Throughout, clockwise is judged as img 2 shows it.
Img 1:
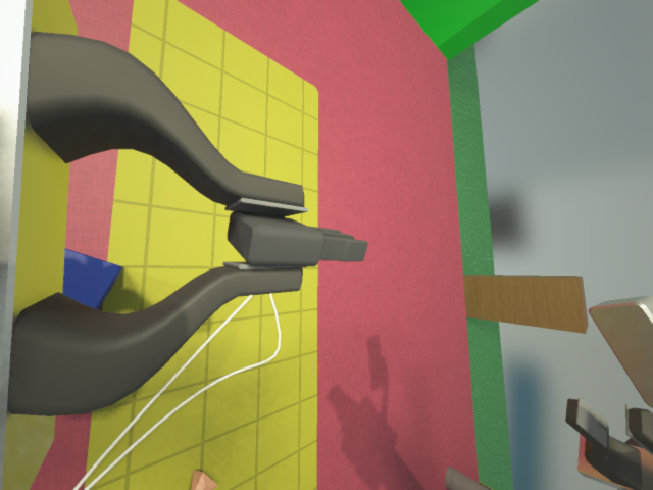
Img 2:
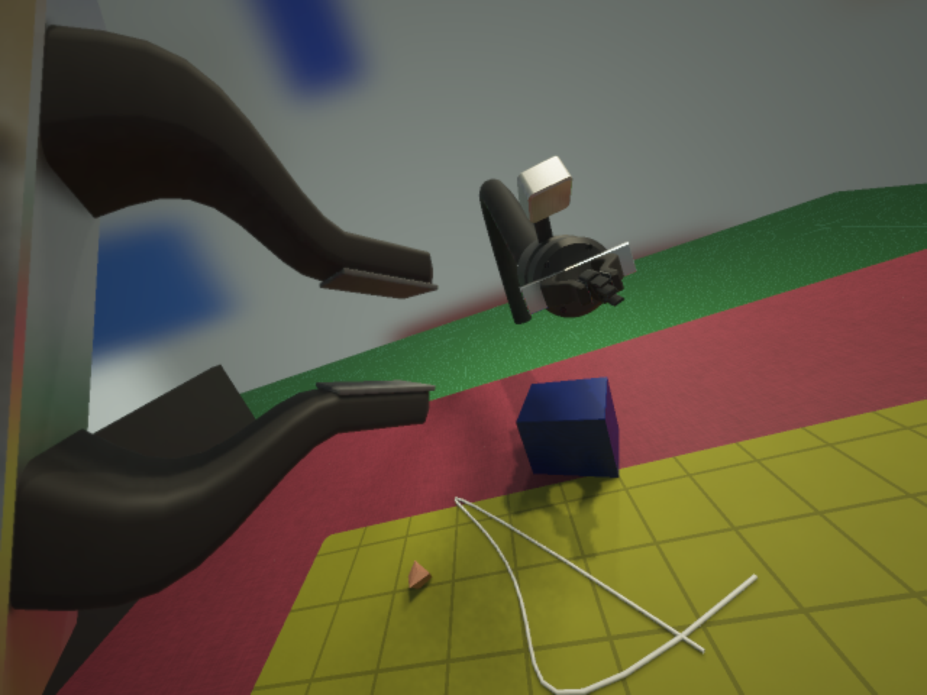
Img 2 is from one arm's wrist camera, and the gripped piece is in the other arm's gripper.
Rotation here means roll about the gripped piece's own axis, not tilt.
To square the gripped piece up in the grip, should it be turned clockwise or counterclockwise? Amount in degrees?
18° clockwise
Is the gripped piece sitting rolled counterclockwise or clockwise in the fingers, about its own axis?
counterclockwise
